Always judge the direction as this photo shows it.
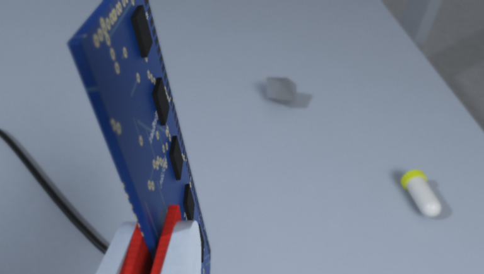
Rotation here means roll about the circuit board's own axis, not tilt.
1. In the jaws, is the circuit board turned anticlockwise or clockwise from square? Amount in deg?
Anticlockwise, 4°
